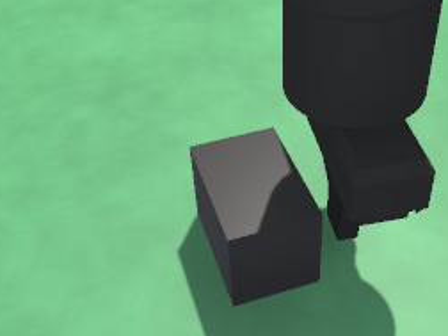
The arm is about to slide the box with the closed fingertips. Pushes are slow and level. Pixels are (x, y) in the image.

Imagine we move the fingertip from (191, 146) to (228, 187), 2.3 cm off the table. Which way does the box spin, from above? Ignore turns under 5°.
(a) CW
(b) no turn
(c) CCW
b
